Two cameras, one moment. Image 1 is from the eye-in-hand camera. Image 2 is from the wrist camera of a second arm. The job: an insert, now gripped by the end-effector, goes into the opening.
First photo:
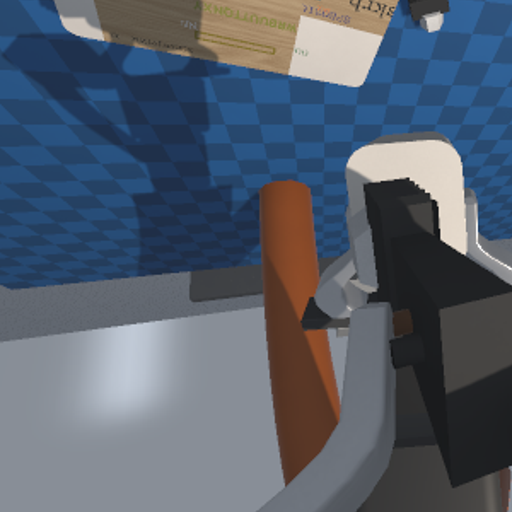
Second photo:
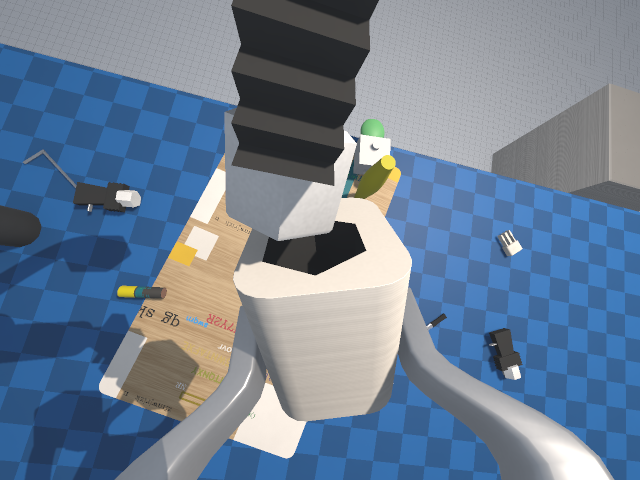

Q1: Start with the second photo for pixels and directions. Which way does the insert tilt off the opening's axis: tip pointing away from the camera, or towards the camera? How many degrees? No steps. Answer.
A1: 5° away
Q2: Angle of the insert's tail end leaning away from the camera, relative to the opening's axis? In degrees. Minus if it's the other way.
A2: -5
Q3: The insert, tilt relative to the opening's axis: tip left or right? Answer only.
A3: left
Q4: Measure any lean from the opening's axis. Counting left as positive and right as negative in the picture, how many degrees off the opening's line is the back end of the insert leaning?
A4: -17°
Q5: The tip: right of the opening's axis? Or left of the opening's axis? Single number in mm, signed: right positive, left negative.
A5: -5.6
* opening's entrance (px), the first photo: (404, 223)
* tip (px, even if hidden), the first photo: (383, 232)
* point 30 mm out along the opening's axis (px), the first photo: (396, 260)
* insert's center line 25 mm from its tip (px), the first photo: (404, 267)
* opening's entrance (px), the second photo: (313, 240)
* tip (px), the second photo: (283, 212)
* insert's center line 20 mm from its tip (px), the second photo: (298, 102)
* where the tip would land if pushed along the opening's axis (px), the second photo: (289, 243)
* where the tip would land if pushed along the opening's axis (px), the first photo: (386, 225)
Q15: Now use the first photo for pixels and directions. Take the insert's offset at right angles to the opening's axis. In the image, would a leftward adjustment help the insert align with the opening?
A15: No
